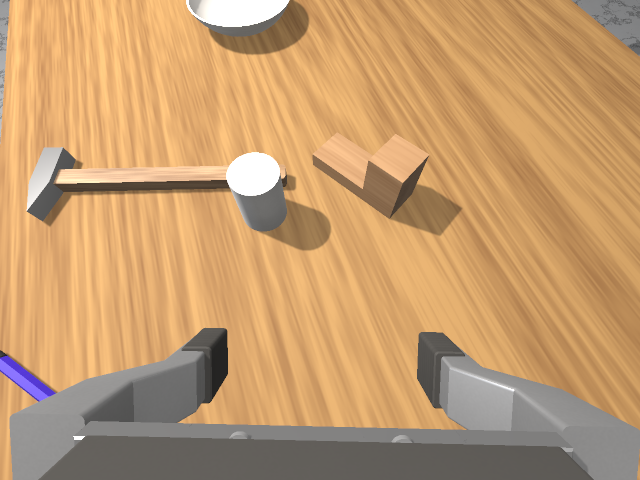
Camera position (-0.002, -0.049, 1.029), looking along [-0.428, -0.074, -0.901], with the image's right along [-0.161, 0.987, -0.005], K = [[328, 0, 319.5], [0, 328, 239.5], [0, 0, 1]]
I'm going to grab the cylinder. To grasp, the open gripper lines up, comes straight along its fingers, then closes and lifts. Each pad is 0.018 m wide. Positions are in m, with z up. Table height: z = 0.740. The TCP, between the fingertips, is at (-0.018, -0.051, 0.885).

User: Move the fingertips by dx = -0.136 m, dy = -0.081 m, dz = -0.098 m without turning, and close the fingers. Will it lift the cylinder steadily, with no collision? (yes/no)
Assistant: yes

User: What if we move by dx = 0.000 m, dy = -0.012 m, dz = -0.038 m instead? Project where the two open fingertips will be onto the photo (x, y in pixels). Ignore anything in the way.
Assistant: (224, 357) and (375, 360)

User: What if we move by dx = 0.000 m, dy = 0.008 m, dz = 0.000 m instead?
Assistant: (246, 355) and (436, 359)

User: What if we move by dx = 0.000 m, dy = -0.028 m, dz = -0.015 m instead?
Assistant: (178, 346) and (348, 349)

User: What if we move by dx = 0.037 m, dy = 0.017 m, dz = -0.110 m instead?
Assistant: (279, 433) and (397, 436)
